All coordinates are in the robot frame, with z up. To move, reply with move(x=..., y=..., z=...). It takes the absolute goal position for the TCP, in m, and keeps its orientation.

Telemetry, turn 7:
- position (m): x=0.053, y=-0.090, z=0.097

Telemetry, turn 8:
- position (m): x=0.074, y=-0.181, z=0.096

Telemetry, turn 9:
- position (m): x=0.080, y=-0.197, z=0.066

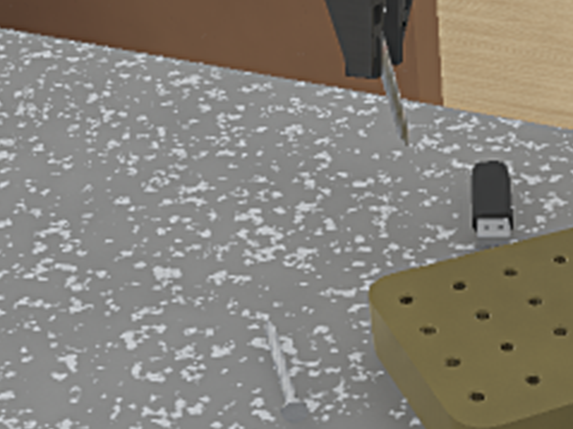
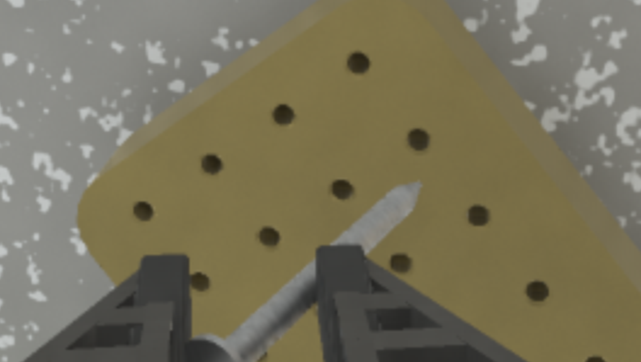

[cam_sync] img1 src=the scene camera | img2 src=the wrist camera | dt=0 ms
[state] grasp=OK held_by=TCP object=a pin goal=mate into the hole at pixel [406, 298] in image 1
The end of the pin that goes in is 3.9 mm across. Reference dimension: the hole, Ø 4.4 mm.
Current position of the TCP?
x=0.080, y=-0.197, z=0.066
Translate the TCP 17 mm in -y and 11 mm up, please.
move(x=0.080, y=-0.214, z=0.077)
